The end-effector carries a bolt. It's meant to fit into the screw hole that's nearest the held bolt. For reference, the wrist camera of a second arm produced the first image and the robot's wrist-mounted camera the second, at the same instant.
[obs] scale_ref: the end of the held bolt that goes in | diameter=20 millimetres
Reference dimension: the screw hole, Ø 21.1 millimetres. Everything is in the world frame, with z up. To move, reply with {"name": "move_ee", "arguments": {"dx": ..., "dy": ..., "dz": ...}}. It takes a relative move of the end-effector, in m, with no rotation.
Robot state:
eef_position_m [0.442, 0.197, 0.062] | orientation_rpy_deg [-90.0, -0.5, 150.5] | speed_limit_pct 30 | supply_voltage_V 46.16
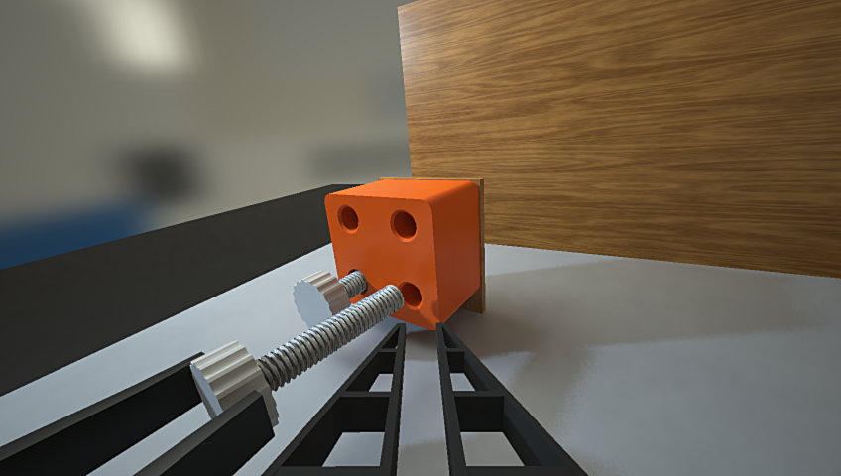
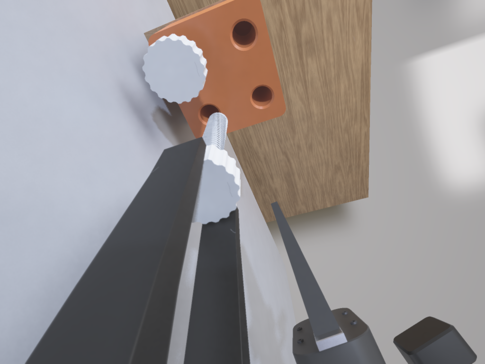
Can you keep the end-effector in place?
{"name": "move_ee", "arguments": {"dx": 0.000, "dy": 0.000, "dz": 0.000}}
